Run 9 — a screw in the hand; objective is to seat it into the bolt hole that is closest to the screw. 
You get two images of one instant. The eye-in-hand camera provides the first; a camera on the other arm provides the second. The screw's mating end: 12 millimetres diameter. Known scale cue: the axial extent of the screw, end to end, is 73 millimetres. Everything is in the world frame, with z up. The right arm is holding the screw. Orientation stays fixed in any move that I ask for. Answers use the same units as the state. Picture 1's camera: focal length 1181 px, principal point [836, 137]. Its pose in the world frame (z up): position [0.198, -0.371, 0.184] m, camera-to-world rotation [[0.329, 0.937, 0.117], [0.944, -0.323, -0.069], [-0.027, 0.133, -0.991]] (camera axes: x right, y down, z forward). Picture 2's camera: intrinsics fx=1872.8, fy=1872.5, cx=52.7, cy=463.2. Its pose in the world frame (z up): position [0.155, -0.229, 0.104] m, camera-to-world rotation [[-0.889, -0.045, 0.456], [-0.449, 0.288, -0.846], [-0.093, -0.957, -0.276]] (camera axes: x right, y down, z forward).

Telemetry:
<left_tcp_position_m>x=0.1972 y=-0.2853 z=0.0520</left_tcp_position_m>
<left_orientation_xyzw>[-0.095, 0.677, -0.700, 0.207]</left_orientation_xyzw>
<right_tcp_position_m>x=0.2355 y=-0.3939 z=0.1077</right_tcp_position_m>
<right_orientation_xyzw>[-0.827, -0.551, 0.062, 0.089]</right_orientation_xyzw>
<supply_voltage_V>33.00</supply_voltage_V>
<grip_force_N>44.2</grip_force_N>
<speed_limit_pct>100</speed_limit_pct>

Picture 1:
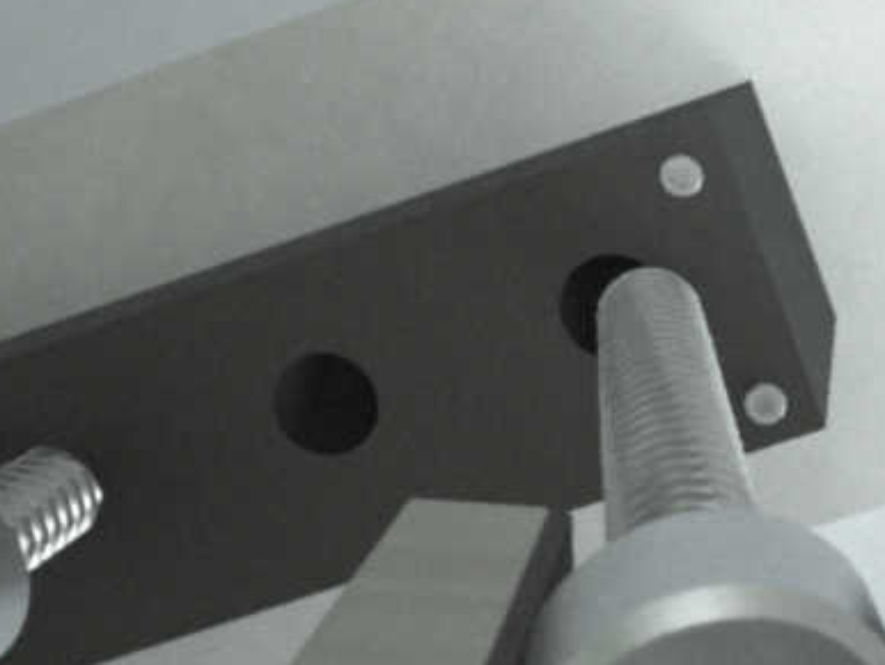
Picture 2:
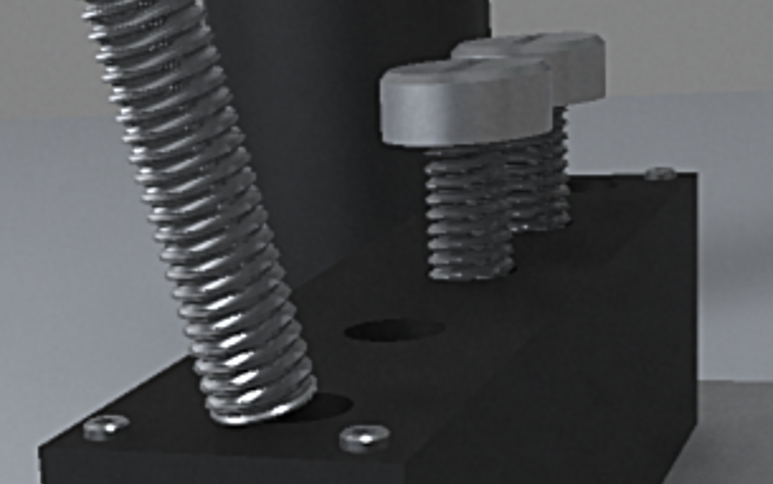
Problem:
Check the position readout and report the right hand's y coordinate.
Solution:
-0.3939
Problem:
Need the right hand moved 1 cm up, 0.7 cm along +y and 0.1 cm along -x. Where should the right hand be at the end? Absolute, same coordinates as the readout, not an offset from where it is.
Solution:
x=0.2345 y=-0.3869 z=0.1177
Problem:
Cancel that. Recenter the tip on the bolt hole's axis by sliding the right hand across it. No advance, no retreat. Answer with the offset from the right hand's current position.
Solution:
x=-0.0018 y=-0.0040 z=0.0000
